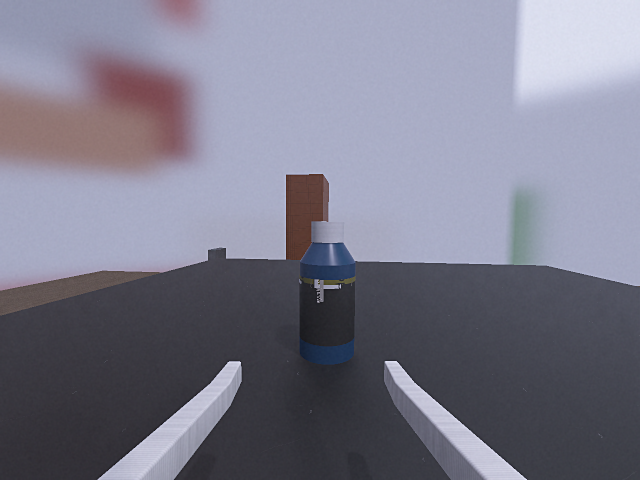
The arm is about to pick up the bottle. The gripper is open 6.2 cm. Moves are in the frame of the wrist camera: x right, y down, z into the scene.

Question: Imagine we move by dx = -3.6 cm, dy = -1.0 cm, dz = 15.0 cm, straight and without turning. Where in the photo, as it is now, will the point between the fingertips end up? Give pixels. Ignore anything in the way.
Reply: [278, 289]

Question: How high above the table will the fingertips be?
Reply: 4.9 cm

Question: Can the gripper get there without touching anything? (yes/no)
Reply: no

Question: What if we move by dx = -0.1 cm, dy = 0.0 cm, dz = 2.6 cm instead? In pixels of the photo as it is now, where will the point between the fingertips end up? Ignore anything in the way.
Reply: [312, 349]

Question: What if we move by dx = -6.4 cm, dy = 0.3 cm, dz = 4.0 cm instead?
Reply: [203, 345]

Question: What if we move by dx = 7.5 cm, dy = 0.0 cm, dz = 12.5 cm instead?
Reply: [403, 306]
